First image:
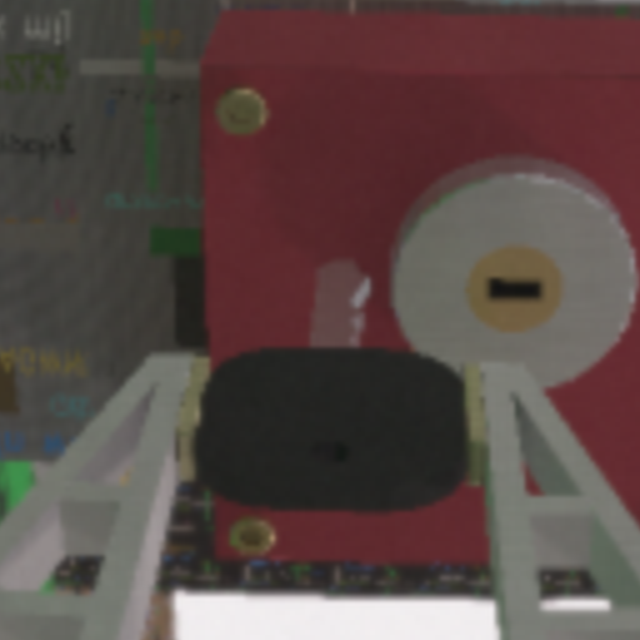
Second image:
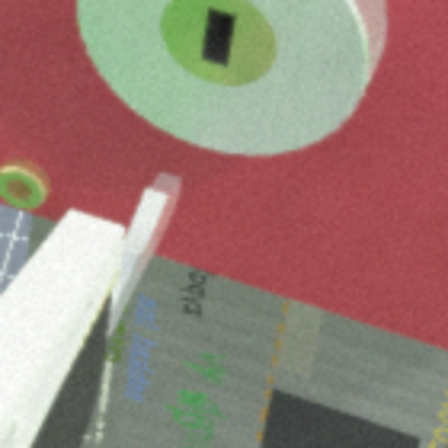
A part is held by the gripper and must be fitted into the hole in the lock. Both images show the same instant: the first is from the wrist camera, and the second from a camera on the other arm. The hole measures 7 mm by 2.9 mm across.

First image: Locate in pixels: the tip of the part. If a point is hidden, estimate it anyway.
(345, 267)
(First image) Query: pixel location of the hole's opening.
(515, 289)
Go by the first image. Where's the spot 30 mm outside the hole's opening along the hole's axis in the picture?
(534, 409)
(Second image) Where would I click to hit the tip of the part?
(170, 181)
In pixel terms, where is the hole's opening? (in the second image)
(218, 37)
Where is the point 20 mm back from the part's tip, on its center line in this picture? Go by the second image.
(106, 302)
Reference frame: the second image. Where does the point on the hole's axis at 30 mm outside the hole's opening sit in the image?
(116, 223)
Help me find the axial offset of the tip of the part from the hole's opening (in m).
0.0001
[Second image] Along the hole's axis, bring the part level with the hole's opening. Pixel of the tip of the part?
(170, 180)
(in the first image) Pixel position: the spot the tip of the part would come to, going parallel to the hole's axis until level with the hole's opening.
(345, 267)
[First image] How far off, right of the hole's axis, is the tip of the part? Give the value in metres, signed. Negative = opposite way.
-0.0212
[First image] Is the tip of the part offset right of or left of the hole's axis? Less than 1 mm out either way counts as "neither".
left
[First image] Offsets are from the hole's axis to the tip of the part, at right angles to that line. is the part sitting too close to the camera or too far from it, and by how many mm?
too close to the camera, 4.2 mm
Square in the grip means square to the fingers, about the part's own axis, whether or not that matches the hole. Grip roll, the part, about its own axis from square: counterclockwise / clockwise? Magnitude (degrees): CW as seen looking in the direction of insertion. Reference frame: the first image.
0°
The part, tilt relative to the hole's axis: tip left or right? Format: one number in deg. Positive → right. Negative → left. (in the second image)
0
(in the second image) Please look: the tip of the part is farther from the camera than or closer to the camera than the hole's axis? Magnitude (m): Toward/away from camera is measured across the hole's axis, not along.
0.0215 m farther
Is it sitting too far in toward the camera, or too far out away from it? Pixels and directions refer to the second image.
Too far out away from it
